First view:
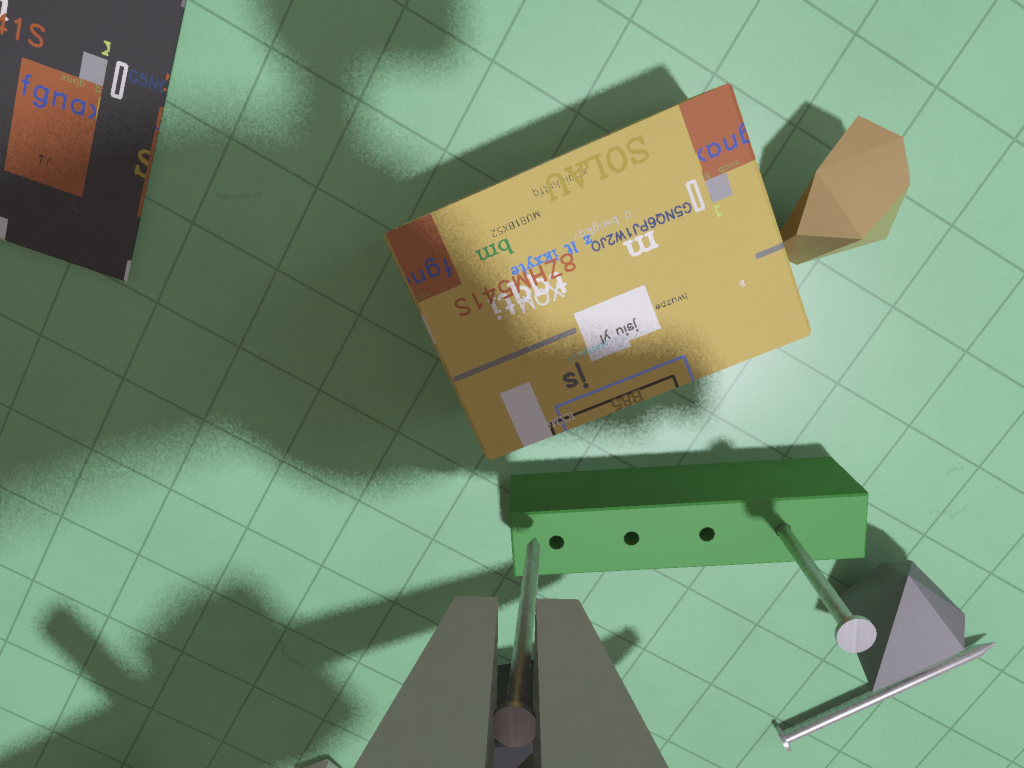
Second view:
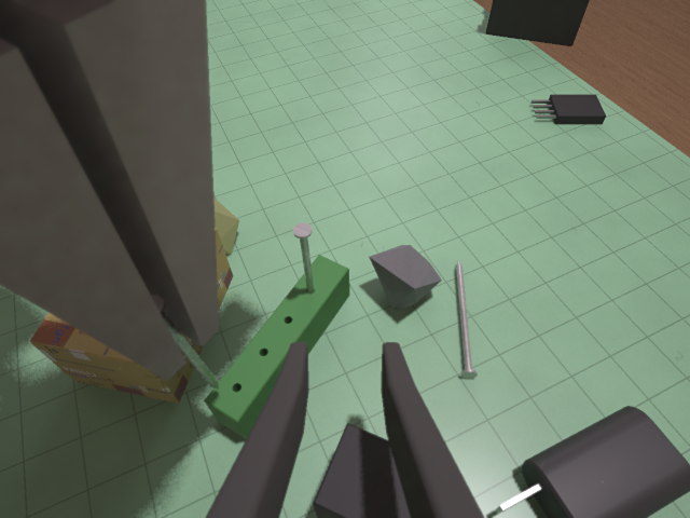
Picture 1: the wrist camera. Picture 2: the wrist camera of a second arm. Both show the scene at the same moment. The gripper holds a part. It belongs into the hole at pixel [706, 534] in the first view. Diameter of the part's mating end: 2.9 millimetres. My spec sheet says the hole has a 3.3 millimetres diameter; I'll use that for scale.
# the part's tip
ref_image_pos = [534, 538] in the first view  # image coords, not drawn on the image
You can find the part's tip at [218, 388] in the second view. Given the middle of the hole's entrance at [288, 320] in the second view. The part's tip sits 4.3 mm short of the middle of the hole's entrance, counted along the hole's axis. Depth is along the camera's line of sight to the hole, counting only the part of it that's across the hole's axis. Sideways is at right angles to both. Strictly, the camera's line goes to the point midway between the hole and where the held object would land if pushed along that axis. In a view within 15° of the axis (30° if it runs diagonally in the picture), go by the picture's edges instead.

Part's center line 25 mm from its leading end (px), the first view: [527, 602]
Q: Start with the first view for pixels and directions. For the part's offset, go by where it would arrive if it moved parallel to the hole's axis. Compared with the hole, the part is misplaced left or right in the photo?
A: Left
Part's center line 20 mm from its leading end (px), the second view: [199, 364]
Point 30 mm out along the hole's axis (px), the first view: [746, 615]
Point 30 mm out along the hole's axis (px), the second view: [278, 274]
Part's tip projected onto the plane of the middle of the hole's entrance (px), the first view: [534, 528]
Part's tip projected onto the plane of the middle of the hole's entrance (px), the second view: [221, 393]
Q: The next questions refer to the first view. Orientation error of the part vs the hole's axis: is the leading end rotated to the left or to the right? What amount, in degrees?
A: Right, 3°
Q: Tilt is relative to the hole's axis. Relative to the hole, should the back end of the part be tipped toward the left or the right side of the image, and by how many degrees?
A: Toward the right side, 3 degrees
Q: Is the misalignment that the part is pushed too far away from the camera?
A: No
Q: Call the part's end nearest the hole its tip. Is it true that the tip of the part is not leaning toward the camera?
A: Yes
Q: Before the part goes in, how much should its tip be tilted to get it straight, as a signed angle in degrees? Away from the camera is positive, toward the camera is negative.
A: -2°
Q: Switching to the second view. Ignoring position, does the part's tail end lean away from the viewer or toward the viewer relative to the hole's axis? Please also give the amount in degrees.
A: 0°
